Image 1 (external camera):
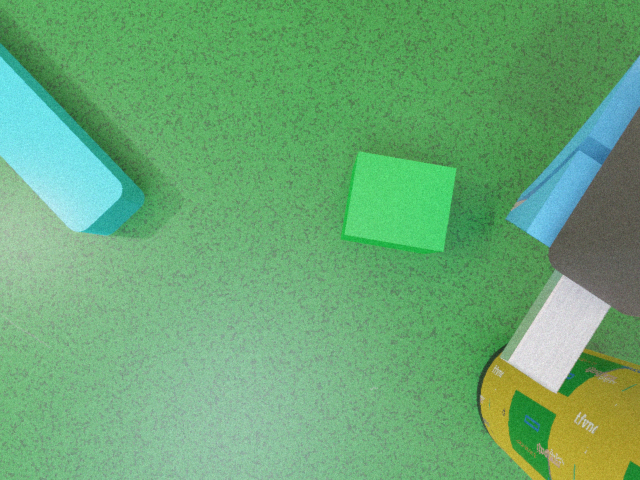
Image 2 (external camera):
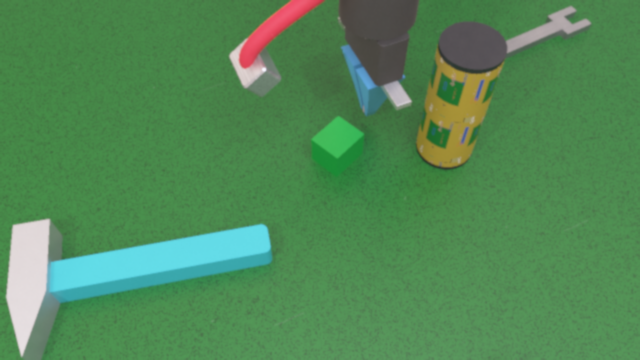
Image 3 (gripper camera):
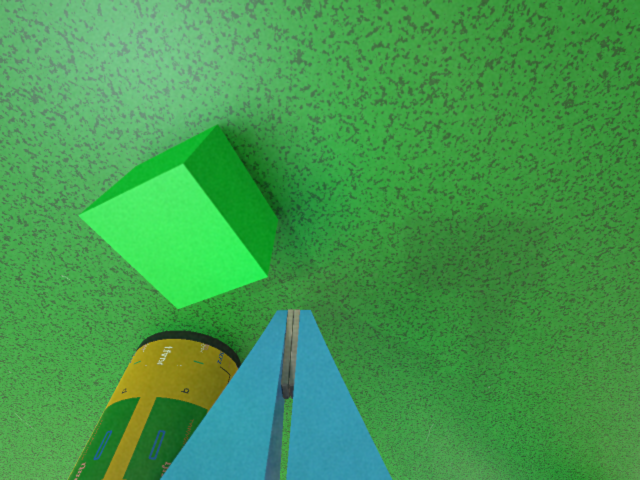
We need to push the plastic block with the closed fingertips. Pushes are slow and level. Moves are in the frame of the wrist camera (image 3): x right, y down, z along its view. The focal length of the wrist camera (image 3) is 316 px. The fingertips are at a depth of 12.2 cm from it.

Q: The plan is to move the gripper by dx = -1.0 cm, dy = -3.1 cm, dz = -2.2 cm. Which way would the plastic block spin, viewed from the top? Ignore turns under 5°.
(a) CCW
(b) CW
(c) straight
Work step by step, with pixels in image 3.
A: The push goes from [294, 315] to [256, 235].
In image 3, it goes mostly up.
The center of mass is at [197, 218].
The push's line passes right of the center of mass.
Pushing up, right of the center of mass, turns it counterclockwise.
Answer: a

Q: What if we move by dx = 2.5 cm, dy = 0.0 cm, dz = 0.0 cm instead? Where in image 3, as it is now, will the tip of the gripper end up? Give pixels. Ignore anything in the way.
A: [359, 315]
